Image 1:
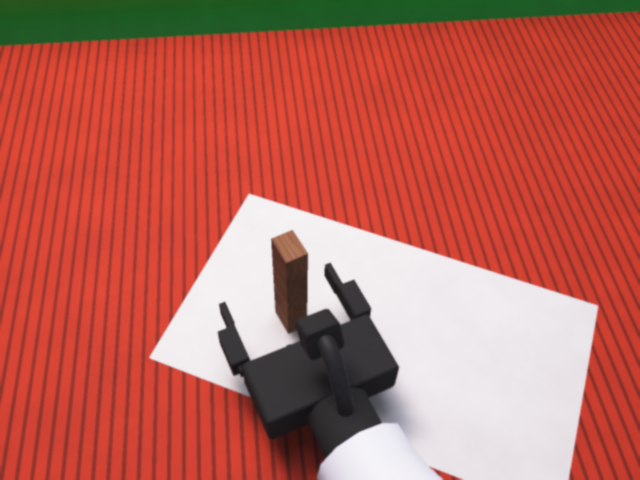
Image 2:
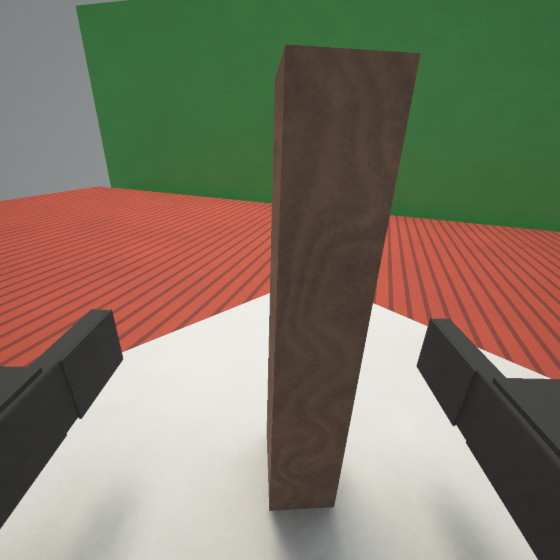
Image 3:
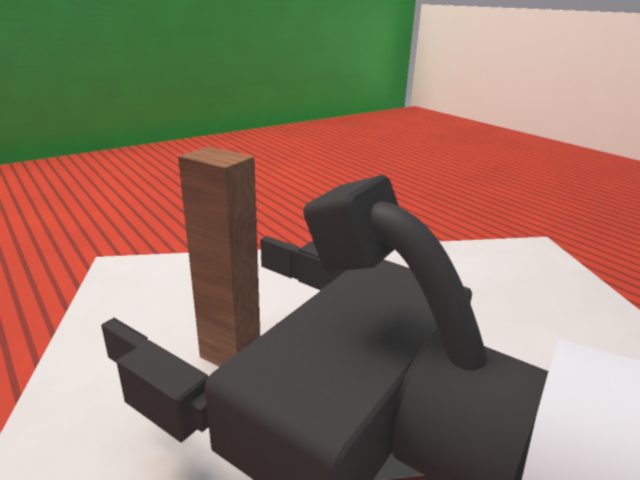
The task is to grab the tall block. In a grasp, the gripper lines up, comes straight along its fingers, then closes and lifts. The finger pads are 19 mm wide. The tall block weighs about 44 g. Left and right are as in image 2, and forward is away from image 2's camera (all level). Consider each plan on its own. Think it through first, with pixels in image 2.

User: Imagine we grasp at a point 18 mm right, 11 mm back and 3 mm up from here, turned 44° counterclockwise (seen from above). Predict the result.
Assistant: Open fingertips: (172, 474) and (409, 300)
Their height above the table: 52 mm
Way in: clear.
The fingers overlap it by 11 mm from their tips.
They meet a corner or a slope.
That's too steep for friction to hold.
Answer: It slips out as the fingers close.

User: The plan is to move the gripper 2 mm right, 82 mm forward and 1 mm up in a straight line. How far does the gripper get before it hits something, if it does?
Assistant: Path of the gripper's tip: (272, 339) to (278, 252)
Height above the table: 49 mm to 50 mm
After 40 mm, the body of the gripper hits the tall block at (273, 378).
Answer: About 40 mm
